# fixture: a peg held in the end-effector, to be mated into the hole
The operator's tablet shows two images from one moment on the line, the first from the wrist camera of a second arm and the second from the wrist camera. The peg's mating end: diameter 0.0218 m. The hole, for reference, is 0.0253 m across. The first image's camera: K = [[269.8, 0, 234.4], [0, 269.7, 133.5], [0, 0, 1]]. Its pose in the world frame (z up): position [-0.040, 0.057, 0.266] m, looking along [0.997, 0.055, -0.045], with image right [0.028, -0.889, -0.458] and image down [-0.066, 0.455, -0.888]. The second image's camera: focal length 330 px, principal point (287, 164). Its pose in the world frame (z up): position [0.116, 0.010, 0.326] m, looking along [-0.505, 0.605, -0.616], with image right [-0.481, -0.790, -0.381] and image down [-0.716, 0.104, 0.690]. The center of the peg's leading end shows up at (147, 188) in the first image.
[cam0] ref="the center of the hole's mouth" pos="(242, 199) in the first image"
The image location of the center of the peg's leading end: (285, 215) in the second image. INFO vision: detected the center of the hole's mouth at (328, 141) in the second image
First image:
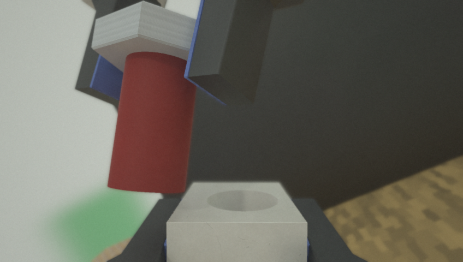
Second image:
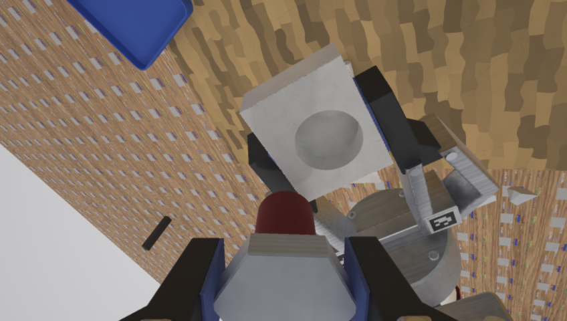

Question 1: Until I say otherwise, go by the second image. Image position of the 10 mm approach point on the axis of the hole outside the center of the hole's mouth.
(332, 156)
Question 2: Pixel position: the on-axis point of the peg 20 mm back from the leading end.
(285, 246)
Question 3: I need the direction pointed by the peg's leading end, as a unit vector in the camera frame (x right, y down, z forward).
[-0.01, -0.38, 0.92]
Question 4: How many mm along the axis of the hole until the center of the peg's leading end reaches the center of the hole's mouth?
8.2 mm
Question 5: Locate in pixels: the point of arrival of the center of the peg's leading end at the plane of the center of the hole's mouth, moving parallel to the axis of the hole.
(285, 201)
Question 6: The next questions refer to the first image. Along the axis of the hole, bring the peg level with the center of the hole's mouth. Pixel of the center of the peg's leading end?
(148, 215)
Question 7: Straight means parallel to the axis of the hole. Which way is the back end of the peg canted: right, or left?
It's canted right.
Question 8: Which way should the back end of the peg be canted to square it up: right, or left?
It should be canted left.
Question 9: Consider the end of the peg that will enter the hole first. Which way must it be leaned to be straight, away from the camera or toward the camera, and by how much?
Away from the camera, 9°
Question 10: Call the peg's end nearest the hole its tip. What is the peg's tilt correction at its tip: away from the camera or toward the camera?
The tip needs 9° away from the camera.
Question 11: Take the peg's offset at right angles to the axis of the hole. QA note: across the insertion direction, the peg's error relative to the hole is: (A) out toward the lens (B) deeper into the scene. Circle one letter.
A
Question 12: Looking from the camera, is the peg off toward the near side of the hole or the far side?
Near side
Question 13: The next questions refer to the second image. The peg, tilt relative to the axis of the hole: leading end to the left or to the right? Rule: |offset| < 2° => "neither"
neither
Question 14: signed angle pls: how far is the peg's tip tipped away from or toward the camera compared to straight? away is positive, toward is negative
+11°
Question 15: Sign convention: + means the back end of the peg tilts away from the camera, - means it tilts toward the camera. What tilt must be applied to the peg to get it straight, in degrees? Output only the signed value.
+11
